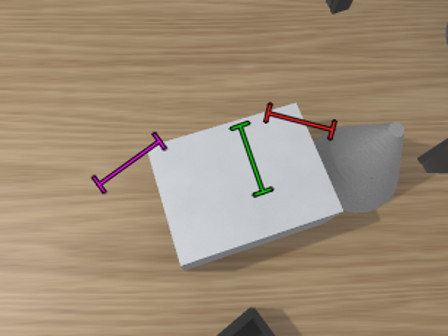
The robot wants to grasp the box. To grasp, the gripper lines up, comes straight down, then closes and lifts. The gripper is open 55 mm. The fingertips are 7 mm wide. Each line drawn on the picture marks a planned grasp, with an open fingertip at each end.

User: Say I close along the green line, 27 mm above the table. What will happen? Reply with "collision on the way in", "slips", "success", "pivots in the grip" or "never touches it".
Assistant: collision on the way in
